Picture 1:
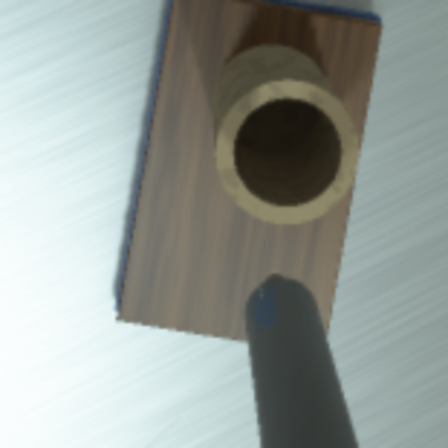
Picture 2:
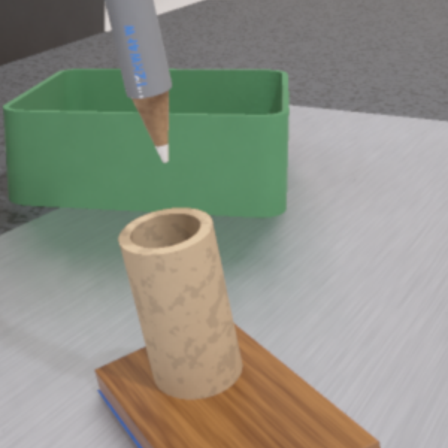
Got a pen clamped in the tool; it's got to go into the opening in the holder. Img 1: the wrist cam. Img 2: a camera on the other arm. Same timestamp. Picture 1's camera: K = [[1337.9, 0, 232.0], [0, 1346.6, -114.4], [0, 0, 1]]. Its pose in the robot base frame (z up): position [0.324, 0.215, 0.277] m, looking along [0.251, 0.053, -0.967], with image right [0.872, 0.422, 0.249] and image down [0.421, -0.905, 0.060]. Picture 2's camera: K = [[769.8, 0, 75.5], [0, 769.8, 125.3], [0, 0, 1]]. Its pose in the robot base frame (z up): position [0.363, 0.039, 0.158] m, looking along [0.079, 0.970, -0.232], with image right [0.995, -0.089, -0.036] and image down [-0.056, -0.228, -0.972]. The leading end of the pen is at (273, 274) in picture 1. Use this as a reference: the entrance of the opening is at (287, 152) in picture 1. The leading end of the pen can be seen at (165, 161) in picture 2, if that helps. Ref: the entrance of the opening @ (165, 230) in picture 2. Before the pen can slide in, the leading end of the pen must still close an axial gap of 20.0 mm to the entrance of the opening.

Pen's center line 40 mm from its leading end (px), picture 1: (299, 401)
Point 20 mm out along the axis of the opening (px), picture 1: (299, 186)
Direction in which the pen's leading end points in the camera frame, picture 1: [-0.03, -0.02, 1.00]
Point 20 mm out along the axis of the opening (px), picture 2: (145, 145)
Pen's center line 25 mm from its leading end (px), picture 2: (137, 38)
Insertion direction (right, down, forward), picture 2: [0.24, 0.92, 0.30]
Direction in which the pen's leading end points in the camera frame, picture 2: [0.24, 0.92, 0.30]
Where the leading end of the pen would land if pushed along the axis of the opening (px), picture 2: (185, 251)
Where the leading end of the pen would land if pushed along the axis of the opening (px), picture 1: (264, 231)
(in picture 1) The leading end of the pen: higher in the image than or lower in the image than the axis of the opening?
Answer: Lower
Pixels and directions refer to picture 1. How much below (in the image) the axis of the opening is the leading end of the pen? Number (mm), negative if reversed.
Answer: 11.2
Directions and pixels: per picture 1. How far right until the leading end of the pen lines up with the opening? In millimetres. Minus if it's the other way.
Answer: 3.4
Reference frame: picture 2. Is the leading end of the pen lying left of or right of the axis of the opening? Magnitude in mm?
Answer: Right, 3.2 mm
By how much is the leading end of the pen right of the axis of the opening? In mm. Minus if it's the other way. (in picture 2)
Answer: 3.2
